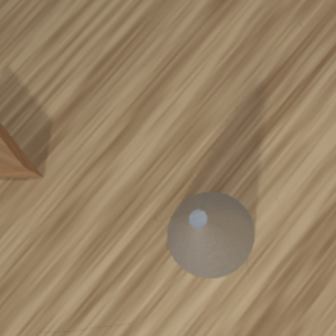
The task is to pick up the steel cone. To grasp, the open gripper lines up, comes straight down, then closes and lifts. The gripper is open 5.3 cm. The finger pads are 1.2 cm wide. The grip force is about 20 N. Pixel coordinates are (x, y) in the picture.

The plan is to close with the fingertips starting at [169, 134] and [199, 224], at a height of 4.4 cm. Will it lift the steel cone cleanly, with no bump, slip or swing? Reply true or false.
false
